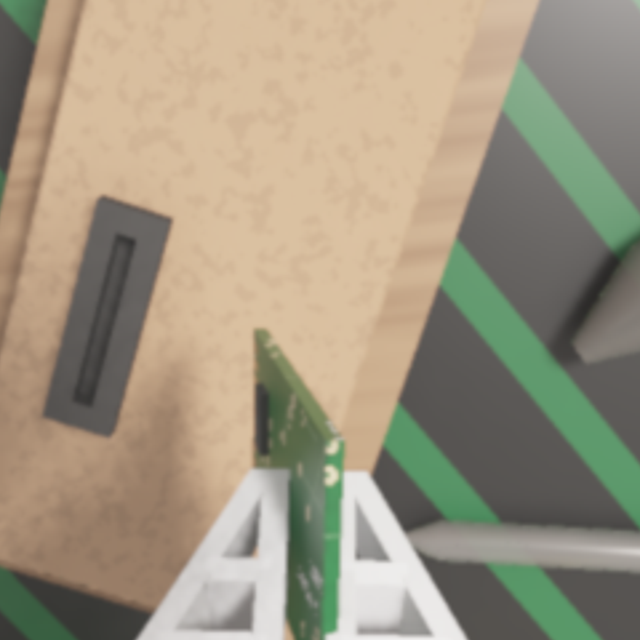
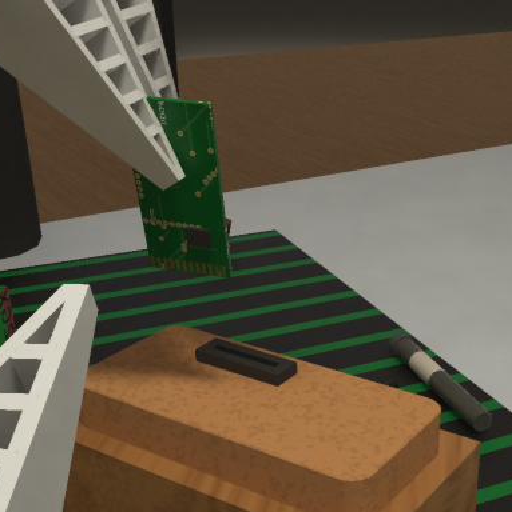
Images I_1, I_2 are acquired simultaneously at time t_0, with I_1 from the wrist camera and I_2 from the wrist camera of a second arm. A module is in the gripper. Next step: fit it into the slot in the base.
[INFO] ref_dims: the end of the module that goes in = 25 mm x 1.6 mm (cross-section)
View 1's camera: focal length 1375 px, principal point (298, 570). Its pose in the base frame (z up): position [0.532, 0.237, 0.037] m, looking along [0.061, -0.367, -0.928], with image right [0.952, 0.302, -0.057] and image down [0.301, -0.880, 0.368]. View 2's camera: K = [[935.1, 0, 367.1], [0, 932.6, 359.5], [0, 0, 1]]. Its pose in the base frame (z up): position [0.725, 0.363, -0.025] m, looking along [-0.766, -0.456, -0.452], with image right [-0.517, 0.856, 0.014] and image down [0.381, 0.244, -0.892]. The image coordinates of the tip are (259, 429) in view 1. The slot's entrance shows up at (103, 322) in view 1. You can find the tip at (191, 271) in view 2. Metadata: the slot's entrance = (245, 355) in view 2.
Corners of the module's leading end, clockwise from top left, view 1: (253, 328), (266, 327), (264, 526), (251, 526)
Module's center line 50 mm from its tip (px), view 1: (326, 569)
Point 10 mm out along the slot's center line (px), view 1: (90, 336)
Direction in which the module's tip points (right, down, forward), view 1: [-0.15, -0.34, 0.93]
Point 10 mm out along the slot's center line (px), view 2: (244, 328)
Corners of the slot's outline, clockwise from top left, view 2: (211, 347), (217, 344), (280, 363), (274, 367)
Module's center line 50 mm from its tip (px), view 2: (166, 109)
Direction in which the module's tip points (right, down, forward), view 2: [0.01, 0.78, 0.62]
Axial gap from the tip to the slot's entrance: 40 mm
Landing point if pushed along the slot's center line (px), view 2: (200, 390)
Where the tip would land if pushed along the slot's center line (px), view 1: (281, 357)
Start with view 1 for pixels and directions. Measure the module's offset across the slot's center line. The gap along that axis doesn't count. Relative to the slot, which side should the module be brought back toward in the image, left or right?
Left
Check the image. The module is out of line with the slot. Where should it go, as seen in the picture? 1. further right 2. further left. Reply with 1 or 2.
2
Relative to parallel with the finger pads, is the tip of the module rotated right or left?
Left
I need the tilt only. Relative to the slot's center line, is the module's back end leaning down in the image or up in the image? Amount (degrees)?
Up, 1.3°
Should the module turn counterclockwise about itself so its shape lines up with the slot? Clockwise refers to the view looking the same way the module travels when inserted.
No
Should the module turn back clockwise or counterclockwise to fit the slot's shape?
clockwise
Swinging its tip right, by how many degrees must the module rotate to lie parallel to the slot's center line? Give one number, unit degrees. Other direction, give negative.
11.7
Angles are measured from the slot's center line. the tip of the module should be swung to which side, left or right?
right
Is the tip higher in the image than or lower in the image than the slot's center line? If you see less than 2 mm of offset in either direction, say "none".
Lower
